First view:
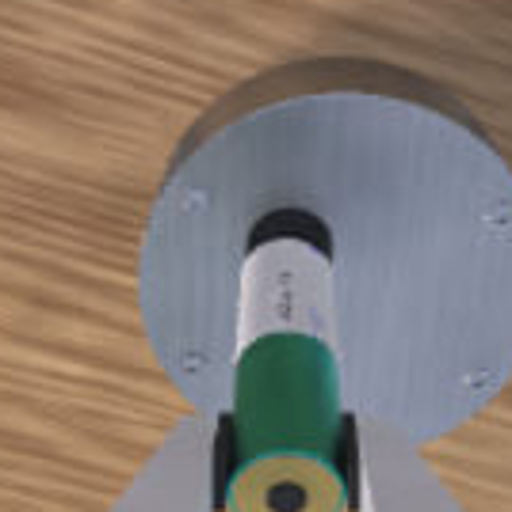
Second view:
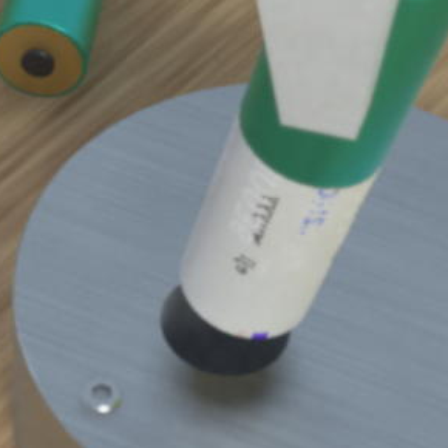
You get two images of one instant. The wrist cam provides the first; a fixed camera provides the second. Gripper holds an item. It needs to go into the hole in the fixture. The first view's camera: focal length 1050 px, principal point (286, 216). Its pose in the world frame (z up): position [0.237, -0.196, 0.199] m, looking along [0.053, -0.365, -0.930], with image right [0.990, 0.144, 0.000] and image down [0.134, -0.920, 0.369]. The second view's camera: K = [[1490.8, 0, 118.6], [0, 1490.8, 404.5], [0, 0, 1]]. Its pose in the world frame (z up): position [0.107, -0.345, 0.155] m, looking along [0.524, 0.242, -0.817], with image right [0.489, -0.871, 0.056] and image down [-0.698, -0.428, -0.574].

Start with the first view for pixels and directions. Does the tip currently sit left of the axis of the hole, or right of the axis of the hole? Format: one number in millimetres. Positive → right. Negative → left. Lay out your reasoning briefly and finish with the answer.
Tip at (286, 276), hole at (290, 248)
Gap along the axis ≈ 11.9 mm
Pushed straight in, it lands at (286, 256)
Its miss has a component of 3.3 px left
Scale that way ≈ 4.13 px/mm
Offset = 3.3 / 4.13 = 0.8 mm
Answer: -0.8
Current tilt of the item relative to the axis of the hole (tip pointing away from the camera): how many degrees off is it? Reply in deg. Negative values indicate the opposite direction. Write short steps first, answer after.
Tip at (286, 276)
50 mm back along its center line: (286, 420)
If it were straight, that would be at (286, 388)
The difference has a component of 33.0 px farther from the camera
At about 4.53 px/mm, that's 33.0 / 4.53 = 7.3 mm
Its tail end leans asin(7.3 / 50) = 8° that way, so its tip points closer to the camera
Answer: -8
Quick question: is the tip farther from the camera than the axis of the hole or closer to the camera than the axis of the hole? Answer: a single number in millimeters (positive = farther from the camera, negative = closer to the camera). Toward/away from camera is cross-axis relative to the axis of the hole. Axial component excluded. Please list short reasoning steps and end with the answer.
The first view: tip at (286, 276), hole at (290, 248)
The second view: tip at (244, 283), hole at (225, 323)
Let g be the gap along the axis, d the offset away from the first view's camera, and s the offset to the right in the first view
s ≈ -0.8 mm
In the first view it looks 6.6 mm out along the axis: 0.4 g + 0.92 d = 6.6
In the second view it looks 6.6 mm out along the axis: 0.63 g - 0.14 d + 0.77 s = 6.6
Solving: g = 11.9 mm, d = 2.0 mm
Answer: 2.0
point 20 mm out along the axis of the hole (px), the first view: (290, 283)
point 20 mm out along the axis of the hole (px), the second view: (240, 241)
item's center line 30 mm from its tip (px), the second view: (301, 156)
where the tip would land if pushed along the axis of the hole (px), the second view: (235, 330)
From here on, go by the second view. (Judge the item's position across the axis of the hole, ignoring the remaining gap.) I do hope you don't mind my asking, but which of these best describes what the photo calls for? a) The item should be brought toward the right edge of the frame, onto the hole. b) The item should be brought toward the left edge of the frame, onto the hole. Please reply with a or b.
b
